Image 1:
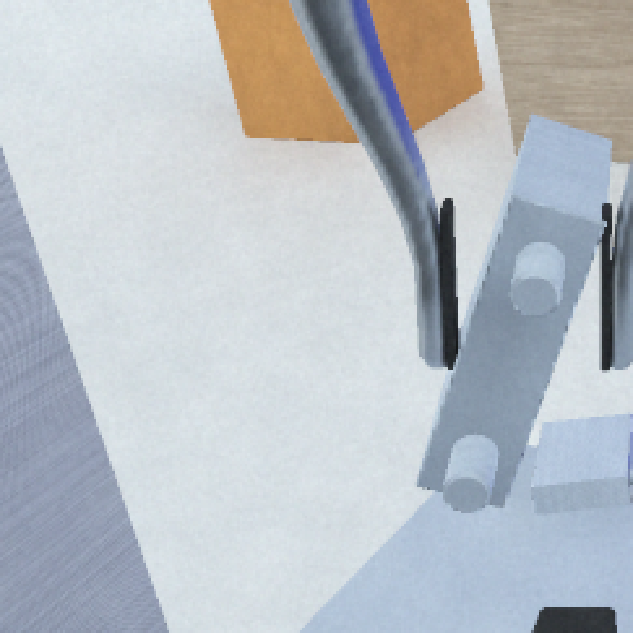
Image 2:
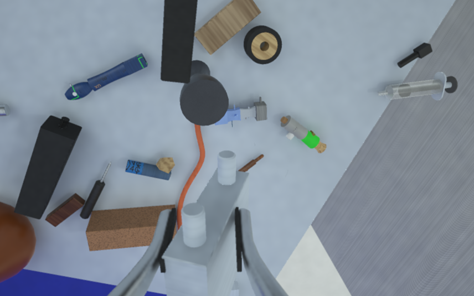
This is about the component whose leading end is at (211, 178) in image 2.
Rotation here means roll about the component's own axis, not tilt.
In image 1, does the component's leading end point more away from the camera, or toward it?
Toward
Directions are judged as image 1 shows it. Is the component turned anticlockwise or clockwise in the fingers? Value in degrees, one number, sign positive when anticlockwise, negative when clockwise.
-17
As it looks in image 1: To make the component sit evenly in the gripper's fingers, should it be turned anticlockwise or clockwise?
Anticlockwise
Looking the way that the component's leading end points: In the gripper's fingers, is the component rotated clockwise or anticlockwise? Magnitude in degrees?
Anticlockwise, 17°
